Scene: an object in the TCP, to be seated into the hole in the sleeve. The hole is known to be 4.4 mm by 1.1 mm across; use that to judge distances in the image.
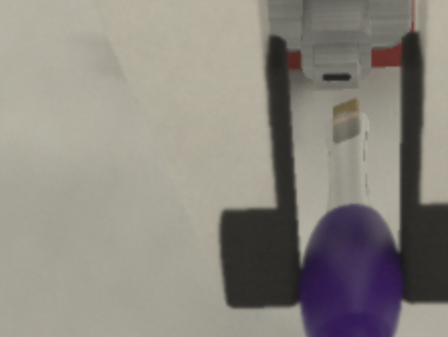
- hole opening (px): [336, 77]
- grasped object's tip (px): [345, 104]
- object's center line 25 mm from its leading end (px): [347, 185]
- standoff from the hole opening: 8.7 mm
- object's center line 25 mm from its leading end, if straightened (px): [347, 185]
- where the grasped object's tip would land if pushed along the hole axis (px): [345, 80]
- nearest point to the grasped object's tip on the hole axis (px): [337, 101]

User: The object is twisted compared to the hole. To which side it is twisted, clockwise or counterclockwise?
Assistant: Counterclockwise

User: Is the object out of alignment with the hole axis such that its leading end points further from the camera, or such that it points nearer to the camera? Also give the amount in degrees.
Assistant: 0°

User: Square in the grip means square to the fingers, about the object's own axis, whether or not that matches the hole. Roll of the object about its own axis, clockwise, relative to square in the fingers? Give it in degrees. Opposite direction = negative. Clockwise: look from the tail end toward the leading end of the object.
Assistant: -20

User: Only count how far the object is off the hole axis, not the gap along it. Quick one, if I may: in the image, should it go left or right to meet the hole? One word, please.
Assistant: left
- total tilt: 0°
